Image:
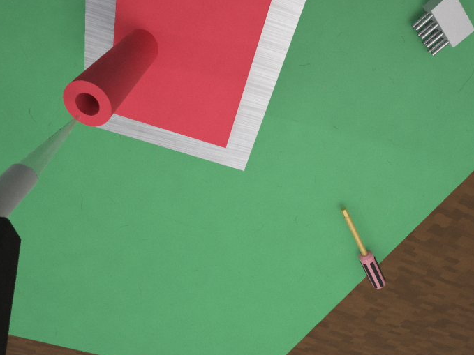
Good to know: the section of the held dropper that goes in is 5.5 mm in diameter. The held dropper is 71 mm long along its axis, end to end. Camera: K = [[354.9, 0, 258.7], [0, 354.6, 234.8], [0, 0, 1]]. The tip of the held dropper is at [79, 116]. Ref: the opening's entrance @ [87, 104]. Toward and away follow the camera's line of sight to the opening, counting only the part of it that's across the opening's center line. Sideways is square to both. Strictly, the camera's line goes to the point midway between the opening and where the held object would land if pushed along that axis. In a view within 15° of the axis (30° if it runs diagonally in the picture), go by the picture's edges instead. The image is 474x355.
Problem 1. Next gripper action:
It's lined up and straight, so guide it straight in.
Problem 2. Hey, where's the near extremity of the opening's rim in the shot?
[94, 97]
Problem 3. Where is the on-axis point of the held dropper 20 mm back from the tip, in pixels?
[51, 145]
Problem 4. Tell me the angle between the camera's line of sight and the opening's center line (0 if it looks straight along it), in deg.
32
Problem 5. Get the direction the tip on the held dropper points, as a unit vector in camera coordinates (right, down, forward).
[0.00, -0.66, 0.75]
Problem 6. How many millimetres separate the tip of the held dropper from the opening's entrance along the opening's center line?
8.4 mm
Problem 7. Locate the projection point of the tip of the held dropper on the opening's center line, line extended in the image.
[78, 114]
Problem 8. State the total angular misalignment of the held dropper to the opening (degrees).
0
